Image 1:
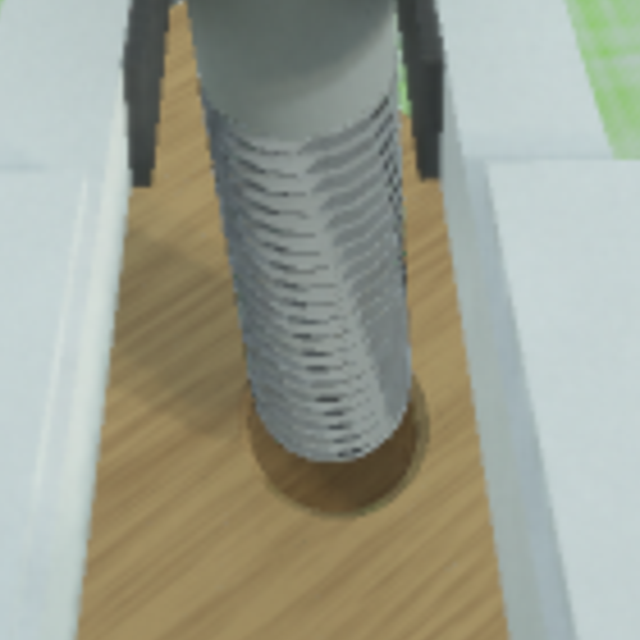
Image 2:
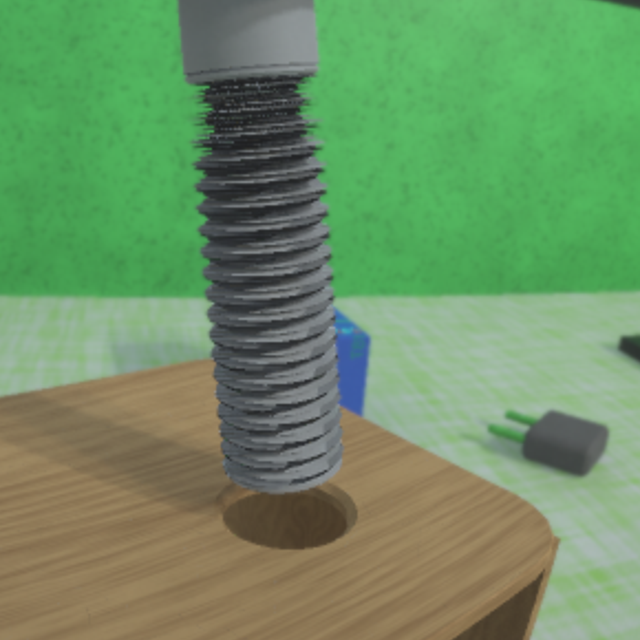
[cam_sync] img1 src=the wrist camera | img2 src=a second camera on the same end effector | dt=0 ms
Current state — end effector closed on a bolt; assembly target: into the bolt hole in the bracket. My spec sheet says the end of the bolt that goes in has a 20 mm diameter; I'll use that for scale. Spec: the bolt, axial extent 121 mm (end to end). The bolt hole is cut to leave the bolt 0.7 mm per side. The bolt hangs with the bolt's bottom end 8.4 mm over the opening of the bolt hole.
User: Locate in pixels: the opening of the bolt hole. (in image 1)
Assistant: (333, 416)

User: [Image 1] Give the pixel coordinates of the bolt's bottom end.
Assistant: (331, 382)

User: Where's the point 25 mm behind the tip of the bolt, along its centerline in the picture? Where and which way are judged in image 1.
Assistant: (319, 267)

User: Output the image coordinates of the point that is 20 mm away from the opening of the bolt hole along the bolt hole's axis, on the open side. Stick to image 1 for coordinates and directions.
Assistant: (347, 332)

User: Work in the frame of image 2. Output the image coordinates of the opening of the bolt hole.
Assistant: (286, 507)

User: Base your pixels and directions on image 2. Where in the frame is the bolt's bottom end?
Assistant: (283, 465)

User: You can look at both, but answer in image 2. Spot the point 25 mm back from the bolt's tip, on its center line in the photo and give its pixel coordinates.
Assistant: (271, 320)

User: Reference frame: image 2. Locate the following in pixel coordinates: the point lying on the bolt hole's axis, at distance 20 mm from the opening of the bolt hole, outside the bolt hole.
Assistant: (294, 401)

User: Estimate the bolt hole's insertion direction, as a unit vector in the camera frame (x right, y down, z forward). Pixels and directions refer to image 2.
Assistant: [-0.05, 0.98, 0.21]

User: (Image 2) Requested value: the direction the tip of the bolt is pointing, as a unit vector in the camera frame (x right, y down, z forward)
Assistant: [0.08, 0.98, 0.20]

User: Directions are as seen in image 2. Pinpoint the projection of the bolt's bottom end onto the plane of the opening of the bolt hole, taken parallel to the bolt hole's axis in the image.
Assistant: (280, 507)

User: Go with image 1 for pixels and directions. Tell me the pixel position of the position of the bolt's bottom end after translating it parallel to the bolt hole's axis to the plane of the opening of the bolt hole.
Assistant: (326, 416)

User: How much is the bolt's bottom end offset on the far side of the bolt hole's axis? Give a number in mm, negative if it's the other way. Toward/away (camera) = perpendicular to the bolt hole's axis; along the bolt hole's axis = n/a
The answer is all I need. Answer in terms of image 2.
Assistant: -0.1

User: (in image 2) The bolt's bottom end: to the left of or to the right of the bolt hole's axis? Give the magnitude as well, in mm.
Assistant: Left, 1.0 mm
